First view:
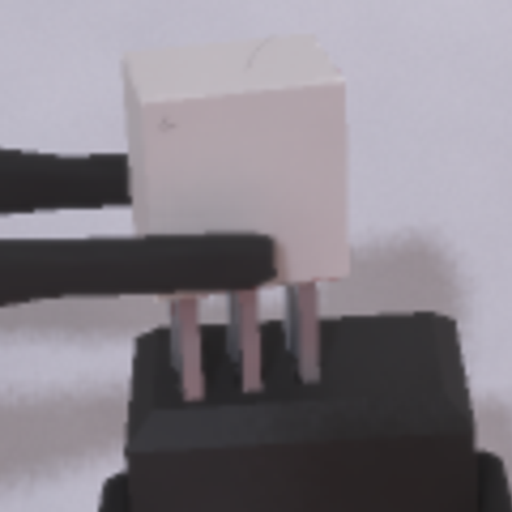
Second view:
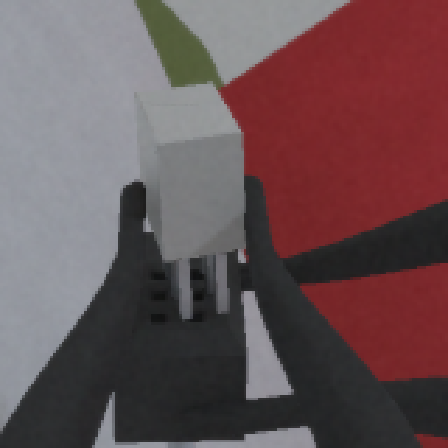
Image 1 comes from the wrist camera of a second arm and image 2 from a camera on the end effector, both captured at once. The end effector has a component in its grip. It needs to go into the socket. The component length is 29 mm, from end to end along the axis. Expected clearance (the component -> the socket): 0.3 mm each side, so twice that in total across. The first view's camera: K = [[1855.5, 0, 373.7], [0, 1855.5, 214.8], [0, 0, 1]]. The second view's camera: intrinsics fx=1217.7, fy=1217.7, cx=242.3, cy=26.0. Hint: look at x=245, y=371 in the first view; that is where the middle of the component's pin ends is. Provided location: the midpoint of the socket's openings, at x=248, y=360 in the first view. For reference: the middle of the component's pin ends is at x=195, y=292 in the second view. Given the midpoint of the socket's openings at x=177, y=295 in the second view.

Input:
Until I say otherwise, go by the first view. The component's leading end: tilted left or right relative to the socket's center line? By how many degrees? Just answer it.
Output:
1.4° left
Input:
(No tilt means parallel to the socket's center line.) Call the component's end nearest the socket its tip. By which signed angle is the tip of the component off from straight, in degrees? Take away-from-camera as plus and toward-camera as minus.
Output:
-2.9°
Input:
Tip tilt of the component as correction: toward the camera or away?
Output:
As correction, the tip should be tilted 2.9° away from the camera.
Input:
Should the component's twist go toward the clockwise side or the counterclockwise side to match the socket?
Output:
clockwise
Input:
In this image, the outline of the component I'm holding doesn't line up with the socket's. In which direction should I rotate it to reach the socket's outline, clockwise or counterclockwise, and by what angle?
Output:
Clockwise, 11.5°.
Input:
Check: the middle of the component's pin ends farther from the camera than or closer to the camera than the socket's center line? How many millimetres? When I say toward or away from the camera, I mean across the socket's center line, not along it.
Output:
2.6 mm closer
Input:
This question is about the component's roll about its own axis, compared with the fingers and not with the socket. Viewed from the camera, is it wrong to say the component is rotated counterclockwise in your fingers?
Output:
No
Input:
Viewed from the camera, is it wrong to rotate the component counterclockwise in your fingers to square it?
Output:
Yes
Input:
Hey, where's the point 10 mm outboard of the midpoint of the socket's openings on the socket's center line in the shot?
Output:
x=241, y=262
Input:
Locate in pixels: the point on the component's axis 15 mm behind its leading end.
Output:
x=237, y=216
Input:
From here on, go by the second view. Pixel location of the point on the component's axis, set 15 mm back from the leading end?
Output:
x=190, y=199
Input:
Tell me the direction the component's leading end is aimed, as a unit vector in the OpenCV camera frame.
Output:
[0.03, 0.93, 0.36]
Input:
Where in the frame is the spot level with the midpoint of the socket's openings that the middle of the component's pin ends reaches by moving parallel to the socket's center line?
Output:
x=195, y=295
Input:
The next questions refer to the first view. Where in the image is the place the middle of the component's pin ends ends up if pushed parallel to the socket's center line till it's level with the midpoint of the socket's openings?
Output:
x=245, y=376
